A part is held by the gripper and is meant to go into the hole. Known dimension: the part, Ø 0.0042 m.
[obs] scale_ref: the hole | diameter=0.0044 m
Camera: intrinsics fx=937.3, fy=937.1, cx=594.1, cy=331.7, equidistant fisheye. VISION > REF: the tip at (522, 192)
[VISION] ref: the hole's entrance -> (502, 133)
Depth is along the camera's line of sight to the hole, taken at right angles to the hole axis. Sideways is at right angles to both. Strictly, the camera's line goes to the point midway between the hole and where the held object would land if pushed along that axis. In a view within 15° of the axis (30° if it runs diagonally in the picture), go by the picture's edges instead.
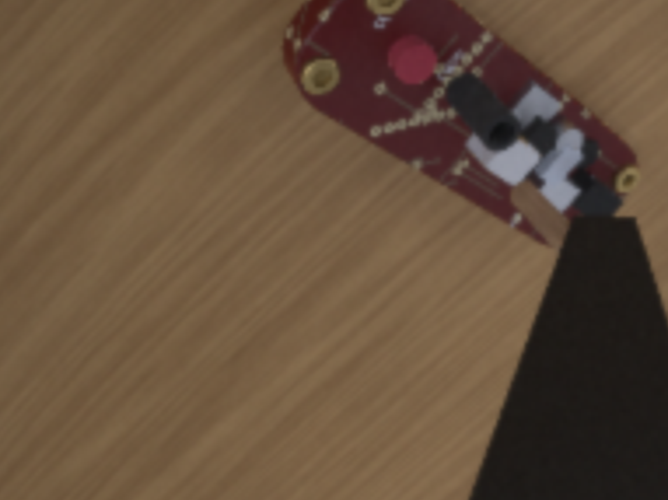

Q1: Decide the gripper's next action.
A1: Swing the part's rear end 3.9° further from the camera, pivoting on its tip. Move the part 4 mm to the right. Then slide it straight in.
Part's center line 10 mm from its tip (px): (554, 226)
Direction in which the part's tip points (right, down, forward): [-0.50, -0.59, 0.64]
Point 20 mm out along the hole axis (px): (563, 202)
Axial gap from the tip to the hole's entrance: 14 mm
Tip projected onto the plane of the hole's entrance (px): (483, 146)
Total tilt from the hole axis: 4.3°
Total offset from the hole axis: 4 mm
